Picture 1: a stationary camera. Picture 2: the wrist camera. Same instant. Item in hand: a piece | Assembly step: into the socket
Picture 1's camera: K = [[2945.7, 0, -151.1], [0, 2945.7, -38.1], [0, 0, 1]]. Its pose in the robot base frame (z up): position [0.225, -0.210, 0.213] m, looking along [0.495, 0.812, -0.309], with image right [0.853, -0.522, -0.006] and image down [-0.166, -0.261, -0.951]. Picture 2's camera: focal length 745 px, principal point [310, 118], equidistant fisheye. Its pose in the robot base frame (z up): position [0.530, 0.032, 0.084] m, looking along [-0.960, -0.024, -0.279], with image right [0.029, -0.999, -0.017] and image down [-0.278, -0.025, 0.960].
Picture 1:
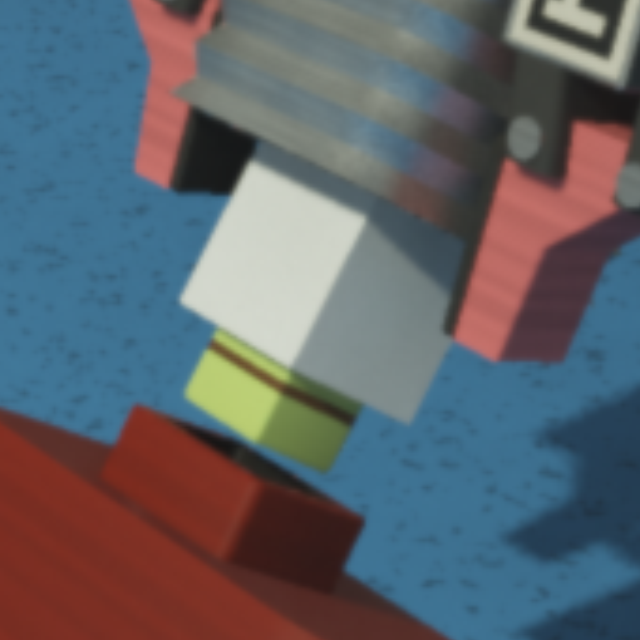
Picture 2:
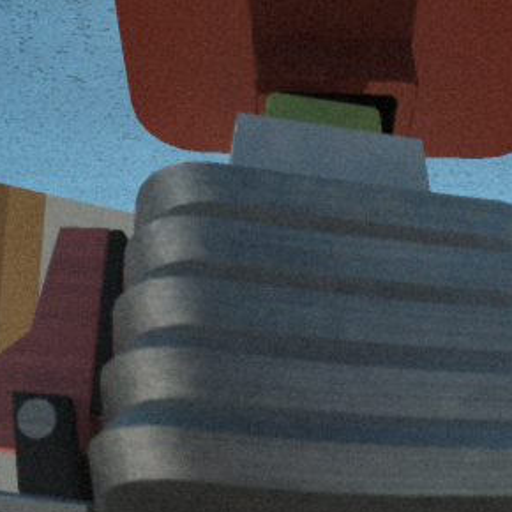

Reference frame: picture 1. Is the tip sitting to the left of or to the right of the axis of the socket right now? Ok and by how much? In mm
left, 0.7 mm

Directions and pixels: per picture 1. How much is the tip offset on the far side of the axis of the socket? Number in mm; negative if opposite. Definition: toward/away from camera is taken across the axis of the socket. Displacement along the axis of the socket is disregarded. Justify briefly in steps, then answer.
Picture 1: tip at [254, 435], socket at [249, 460]
Picture 2: tip at [316, 129], socket at [334, 127]
Let g be the gap along the axis, d the offset away from picture 1's camera, and s the offset to the right in picture 1
s ≈ -0.7 mm
In picture 1 it looks 2.8 mm out along the axis: 0.99 g + 0.11 d = 2.8
In picture 2 it looks 0.2 mm out along the axis: 0.7 g - 0.56 d - 0.45 s = 0.2
Solving: g = 2.5 mm, d = 3.3 mm
=> 3.3

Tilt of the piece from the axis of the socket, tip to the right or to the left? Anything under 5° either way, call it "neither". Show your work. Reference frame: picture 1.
Tip at [254, 435]
50 mm back along its center line: [450, 50]
If it were straight, that would be at [439, 44]
The difference has a component of 12.8 px to the right
At about 8.81 px/mm, that's 12.8 / 8.81 = 1.5 mm
Its rear end leans asin(1.5 / 50) = 2° that way, so its tip points to the left
=> neither

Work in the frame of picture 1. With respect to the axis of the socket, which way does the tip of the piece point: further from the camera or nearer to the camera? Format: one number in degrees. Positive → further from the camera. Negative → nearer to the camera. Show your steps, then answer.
If it were straight, the piece would be seen about 84° from end-on
It's seen about 86° from end-on
Its rear end leans 86 - 84 = 2° further from the camera, so its tip points nearer to the camera
=> -2

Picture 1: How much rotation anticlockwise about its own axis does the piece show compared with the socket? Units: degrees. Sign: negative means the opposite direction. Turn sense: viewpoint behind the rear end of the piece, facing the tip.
-9

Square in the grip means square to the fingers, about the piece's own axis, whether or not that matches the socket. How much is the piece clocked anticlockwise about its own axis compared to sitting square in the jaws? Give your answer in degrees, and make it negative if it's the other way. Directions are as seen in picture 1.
-11
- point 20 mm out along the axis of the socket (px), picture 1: [324, 302]
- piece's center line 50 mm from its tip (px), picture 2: [320, 452]
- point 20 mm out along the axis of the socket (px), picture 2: [337, 232]
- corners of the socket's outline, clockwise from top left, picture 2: [276, 93], [396, 96], [387, 158], [275, 156]
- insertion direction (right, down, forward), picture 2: [0.00, -0.69, 0.72]
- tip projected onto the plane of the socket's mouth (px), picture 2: [316, 117]
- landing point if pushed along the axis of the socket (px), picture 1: [245, 454]
